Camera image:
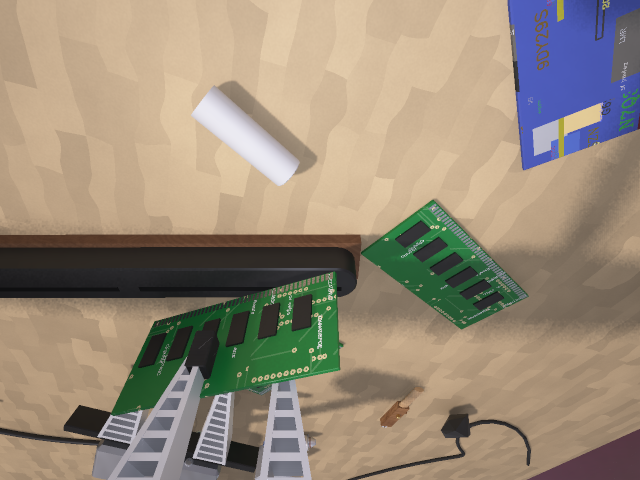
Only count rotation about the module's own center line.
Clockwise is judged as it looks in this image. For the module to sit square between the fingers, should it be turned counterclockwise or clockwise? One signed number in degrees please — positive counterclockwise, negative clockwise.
-21.5

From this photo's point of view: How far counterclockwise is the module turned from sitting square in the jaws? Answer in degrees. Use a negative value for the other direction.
21.5

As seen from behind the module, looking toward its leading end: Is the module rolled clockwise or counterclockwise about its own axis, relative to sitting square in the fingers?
Counterclockwise
